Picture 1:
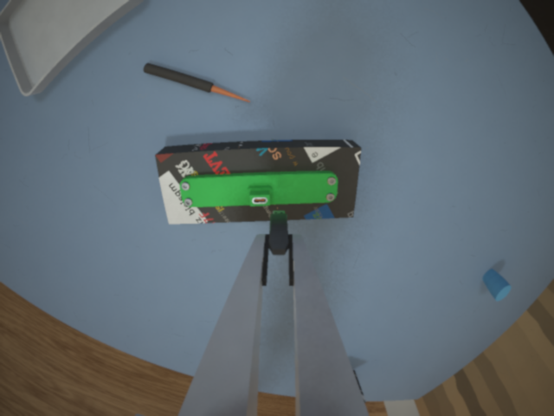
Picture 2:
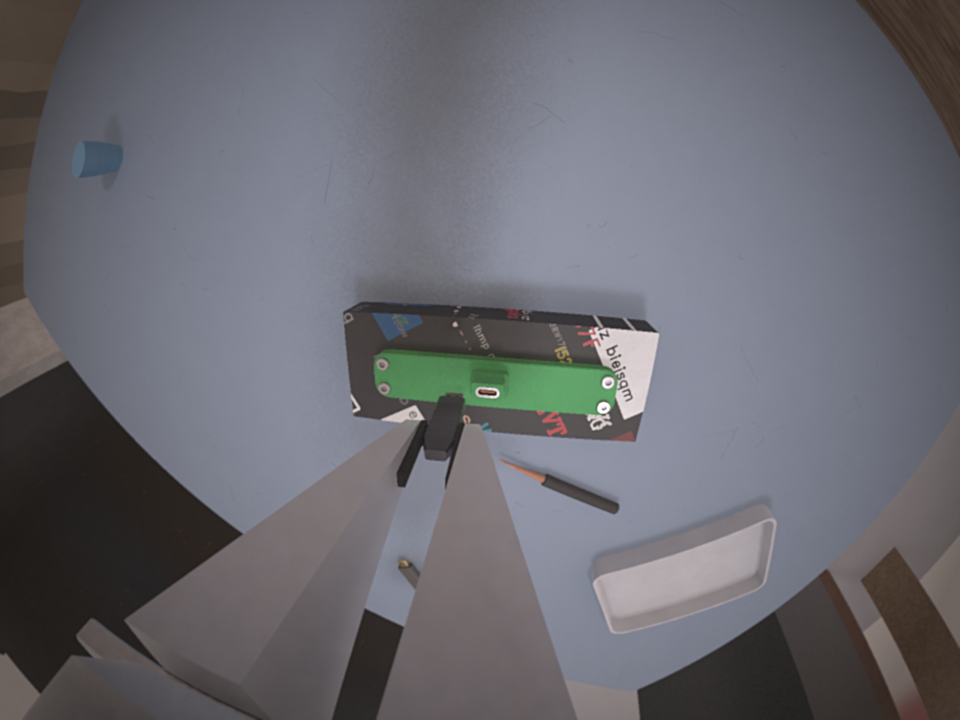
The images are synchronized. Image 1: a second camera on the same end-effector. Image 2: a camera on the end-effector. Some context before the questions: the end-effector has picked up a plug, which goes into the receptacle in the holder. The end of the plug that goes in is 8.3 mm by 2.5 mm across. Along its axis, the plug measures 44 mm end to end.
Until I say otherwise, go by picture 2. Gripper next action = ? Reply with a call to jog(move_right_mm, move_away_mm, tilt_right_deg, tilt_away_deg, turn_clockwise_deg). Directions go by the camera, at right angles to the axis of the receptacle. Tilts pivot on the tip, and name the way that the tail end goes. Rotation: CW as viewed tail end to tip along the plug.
jog(13.2, -0.3, -3, 1, 0)
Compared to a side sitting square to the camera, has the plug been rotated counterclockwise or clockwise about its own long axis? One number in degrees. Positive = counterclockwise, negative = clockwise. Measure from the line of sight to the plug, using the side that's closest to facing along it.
15
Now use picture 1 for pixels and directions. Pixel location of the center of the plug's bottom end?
(278, 212)
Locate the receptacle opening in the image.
(259, 200)
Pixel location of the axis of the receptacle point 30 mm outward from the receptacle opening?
(259, 222)
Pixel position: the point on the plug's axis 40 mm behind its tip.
(278, 247)
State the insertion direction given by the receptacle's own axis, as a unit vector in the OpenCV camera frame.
[-0.07, -0.46, 0.89]
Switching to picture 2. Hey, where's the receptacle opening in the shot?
(487, 392)
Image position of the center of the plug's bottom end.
(454, 395)
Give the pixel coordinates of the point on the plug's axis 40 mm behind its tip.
(437, 449)
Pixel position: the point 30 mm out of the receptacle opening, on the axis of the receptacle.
(478, 427)
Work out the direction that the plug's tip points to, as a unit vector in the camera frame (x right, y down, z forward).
[0.08, -0.36, 0.93]
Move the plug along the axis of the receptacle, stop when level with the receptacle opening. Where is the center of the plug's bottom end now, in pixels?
(459, 383)
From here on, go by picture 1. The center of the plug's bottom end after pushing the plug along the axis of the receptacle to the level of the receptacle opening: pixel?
(277, 204)
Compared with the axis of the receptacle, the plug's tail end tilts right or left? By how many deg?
left, 3°
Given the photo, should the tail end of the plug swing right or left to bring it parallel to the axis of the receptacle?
right
